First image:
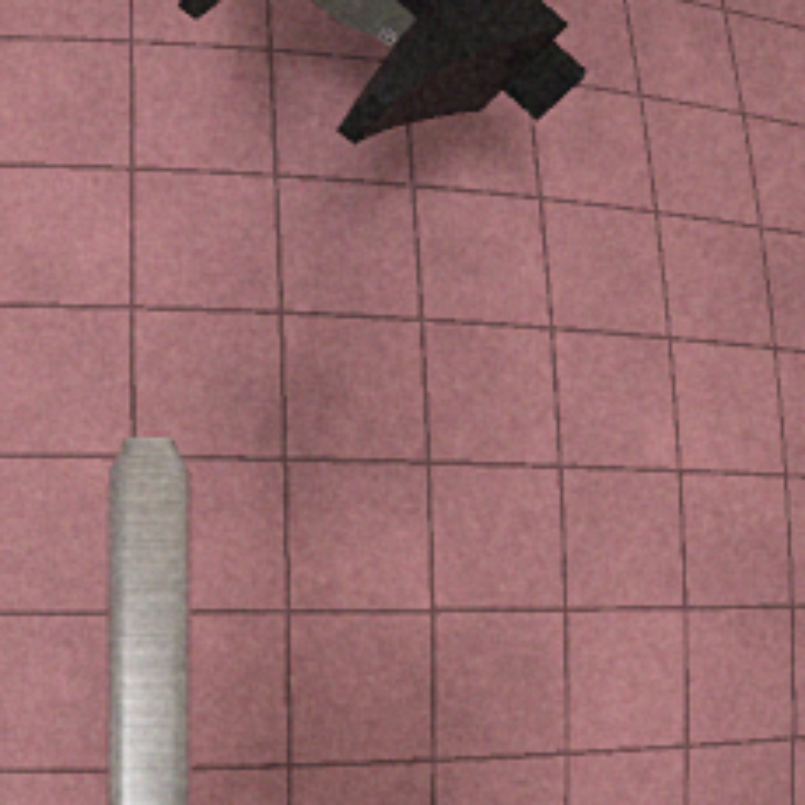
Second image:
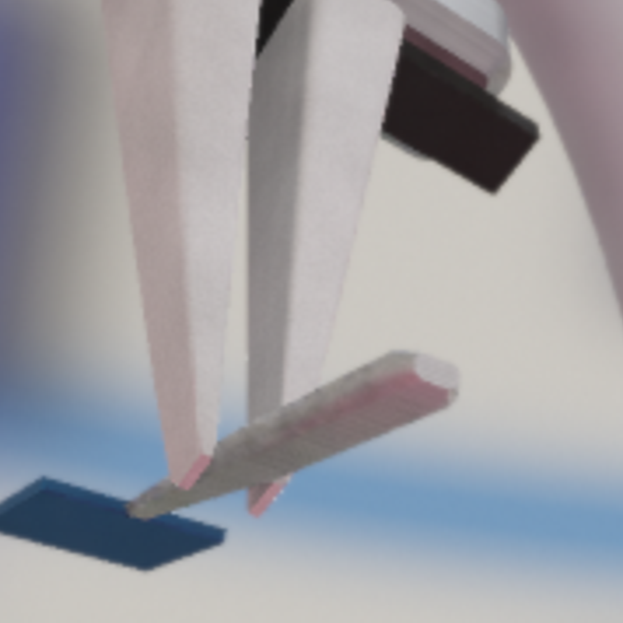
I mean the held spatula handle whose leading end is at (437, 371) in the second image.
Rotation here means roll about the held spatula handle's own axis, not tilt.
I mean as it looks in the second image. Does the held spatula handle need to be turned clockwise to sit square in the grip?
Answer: yes
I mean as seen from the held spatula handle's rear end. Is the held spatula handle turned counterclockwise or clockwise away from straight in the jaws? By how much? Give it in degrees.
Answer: 5.1° clockwise
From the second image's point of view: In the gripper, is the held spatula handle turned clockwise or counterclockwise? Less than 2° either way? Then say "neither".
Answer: counterclockwise
